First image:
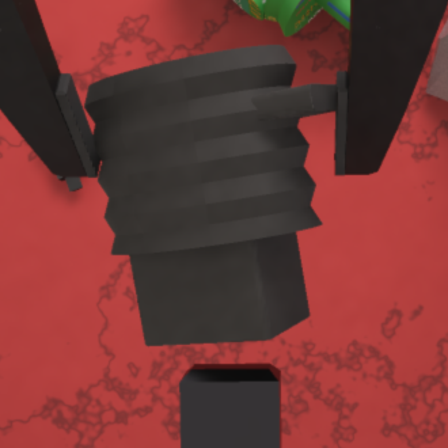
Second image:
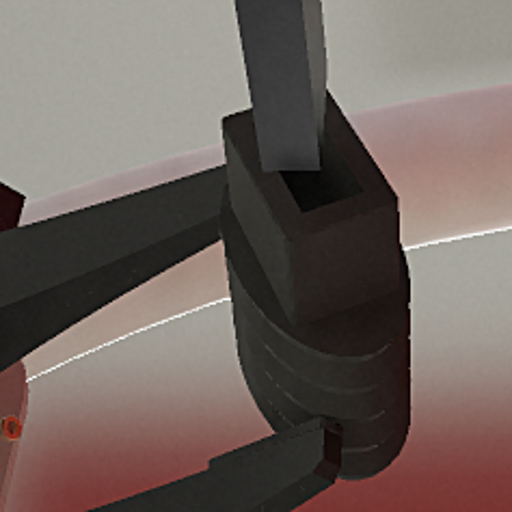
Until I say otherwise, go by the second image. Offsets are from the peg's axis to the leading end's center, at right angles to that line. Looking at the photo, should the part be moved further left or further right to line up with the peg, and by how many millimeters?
Further left, 0.7 mm

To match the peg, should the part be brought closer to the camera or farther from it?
Farther

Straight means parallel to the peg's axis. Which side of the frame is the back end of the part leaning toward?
Left

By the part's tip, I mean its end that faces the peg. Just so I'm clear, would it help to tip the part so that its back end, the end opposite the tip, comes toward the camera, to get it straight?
No

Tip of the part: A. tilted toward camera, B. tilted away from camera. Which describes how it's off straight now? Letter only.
B

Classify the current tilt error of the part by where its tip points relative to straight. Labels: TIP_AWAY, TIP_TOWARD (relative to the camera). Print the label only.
TIP_AWAY
